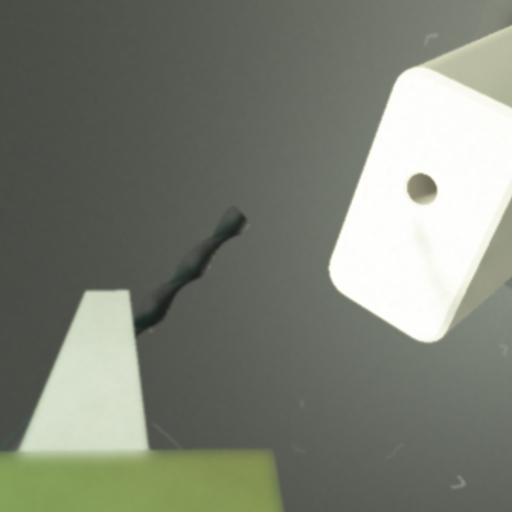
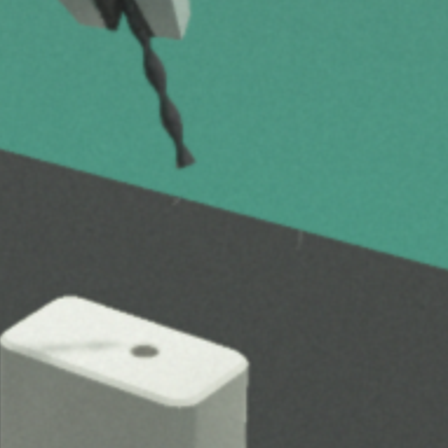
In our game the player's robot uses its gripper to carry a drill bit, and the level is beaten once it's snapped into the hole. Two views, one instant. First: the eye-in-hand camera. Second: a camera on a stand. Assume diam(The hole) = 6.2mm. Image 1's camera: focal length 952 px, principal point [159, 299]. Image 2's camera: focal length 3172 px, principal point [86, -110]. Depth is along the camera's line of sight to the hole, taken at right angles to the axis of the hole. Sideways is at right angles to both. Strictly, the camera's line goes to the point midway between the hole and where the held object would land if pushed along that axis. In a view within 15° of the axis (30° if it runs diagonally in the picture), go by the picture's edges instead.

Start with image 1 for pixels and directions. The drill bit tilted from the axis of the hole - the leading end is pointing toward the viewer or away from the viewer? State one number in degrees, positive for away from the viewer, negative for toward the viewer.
-13

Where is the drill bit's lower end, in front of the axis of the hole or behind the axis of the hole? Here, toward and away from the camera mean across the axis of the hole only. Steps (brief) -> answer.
Image 1: leading end at [240, 216], hole at [420, 190]
Image 2: leading end at [186, 165], hole at [144, 350]
Let g be the gap along the axis, d the offset away from image 1's camera, and s the offset downward in image 1
s ≈ -11.2 mm
In image 1 it looks 25.4 mm out along the axis: 0.53 g + 0.85 d + 0.05 s = 25.4
In image 2 it looks 38.1 mm out along the axis: 0.88 g + 0.44 d - 0.17 s = 38.1
Solving: g = 37.6 mm, d = 7.1 mm
Final answer: Behind

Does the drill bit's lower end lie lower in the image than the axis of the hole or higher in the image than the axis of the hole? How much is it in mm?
Higher, 11.2 mm

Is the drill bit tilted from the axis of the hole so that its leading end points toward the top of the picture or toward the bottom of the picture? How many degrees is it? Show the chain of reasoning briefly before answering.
Leading end at [240, 216]
20 mm back along its center line: [164, 297]
If it were straight, that would be at [158, 258]
The difference has a component of 35.8 px toward the bottom of the picture
At about 6.79 px/mm, that's 35.8 / 6.79 = 5.3 mm
Its rear end leans asin(5.3 / 20) = 15° that way, so its leading end points toward the top of the picture
Final answer: Up, 15°

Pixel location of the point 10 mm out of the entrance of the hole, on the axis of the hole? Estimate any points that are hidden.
[393, 206]

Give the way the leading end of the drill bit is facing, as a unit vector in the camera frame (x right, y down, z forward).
[0.61, -0.65, 0.46]

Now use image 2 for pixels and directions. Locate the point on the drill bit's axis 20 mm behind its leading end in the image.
[156, 77]

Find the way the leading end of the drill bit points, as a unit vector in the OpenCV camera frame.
[0.31, 0.93, 0.21]

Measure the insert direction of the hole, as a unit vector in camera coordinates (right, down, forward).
[-0.01, 0.94, 0.34]

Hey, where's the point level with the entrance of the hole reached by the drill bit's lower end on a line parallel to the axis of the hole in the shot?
[182, 326]

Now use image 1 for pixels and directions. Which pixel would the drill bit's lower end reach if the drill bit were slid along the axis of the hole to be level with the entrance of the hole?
[360, 153]

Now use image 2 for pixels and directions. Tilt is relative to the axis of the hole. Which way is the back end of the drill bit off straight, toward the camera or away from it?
Away from the camera, by 7°.

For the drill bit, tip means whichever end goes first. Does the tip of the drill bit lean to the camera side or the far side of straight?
It leans to the camera side, by 7°.
